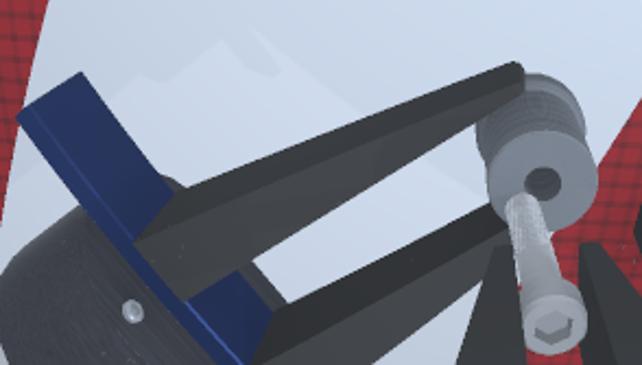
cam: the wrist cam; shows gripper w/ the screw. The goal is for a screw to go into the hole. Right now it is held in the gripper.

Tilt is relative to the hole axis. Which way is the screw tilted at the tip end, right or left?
Left

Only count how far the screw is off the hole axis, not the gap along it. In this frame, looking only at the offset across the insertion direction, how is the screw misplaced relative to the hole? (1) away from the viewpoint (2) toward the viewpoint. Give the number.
1

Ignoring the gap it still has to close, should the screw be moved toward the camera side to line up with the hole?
Yes

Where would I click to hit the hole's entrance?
(542, 184)

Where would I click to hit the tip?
(522, 208)

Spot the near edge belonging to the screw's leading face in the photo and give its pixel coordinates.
(519, 193)

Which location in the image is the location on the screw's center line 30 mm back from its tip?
(546, 302)

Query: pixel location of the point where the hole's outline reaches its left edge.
(524, 188)

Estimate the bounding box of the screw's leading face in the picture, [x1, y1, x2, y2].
[505, 192, 539, 223]

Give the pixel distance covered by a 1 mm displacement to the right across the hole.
6.0

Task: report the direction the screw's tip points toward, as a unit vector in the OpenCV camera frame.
[-0.03, -0.30, 0.95]

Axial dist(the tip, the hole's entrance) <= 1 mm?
Yes

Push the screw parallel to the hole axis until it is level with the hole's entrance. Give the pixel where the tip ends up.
(522, 206)

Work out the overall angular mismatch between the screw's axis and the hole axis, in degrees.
3°
